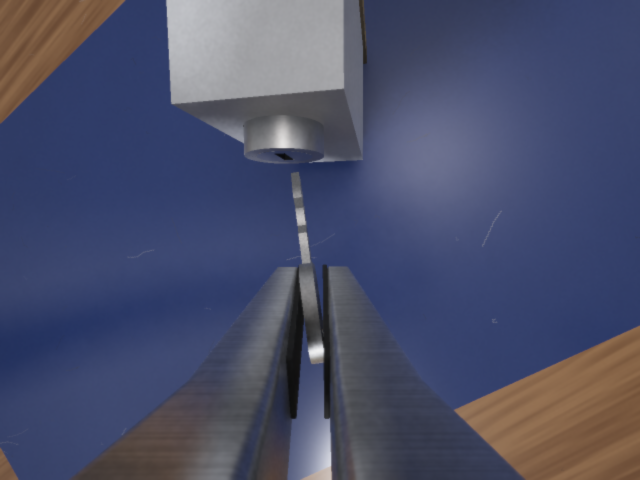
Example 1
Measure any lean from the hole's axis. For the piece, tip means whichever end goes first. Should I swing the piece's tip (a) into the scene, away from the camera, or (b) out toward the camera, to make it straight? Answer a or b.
b
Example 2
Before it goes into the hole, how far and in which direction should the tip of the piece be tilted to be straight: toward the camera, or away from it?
13° toward the camera
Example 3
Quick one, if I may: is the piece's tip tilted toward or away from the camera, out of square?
Away
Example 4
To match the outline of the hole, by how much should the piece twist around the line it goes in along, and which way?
Anticlockwise, 10°.
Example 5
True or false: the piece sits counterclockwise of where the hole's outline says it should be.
False.
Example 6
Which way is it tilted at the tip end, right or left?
left
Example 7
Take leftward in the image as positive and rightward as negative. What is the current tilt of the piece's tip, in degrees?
6°
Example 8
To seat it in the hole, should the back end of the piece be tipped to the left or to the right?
left
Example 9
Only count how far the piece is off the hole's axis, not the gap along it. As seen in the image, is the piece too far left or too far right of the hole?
Too far right
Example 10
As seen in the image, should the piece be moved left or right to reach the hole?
Left
